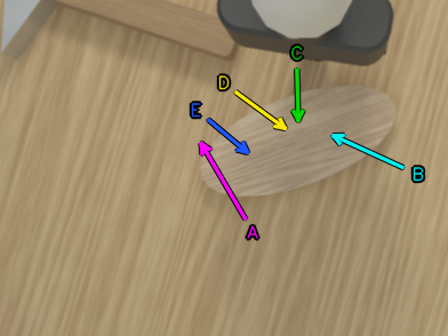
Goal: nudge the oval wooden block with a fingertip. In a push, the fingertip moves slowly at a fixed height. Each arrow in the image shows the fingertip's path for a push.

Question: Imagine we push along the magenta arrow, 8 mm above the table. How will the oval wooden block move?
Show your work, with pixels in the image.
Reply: The push goes from (245, 218) to (201, 143).
In the image, it goes mostly up.
The center of mass is at (298, 141).
The push's line passes left of the center of mass.
Pushing up, left of the center of mass, turns it clockwise.
Answer: It slides, and turns clockwise by about 30° (seen from above).
